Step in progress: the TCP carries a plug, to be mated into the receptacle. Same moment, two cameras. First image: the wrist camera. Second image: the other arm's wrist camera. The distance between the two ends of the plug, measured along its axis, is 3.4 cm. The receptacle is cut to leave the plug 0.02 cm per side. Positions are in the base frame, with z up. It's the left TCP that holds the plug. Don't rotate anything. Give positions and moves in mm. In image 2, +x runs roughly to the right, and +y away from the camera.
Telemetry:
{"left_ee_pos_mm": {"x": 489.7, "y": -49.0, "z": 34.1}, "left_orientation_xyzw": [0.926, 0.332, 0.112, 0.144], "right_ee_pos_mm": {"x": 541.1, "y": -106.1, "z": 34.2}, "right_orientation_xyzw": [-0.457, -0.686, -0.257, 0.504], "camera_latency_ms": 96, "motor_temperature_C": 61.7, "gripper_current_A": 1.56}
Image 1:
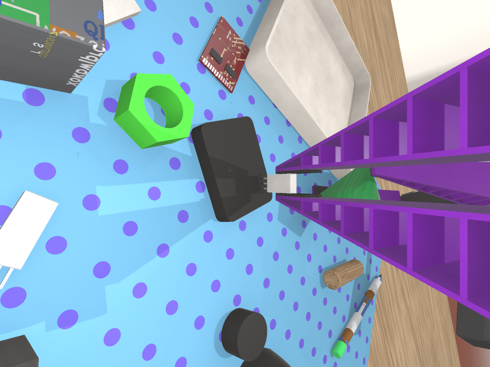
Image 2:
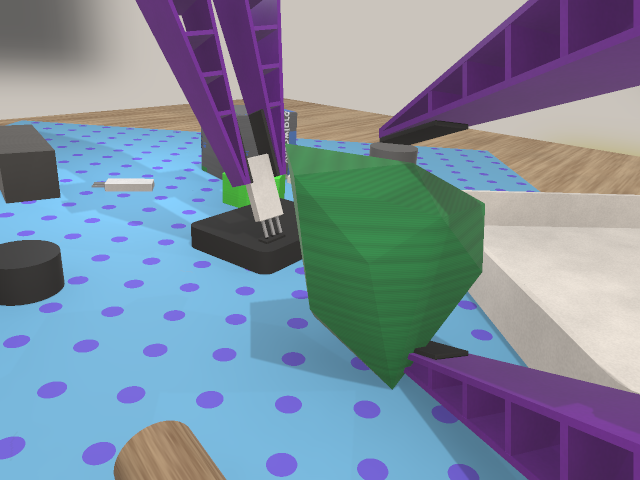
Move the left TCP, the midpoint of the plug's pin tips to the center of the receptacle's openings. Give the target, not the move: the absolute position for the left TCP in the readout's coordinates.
{"x": 488.9, "y": -48.4, "z": 33.3}
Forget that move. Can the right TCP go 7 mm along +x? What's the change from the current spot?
{"x": 7.0, "y": 0.0, "z": 0.0}
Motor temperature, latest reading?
61.7 C
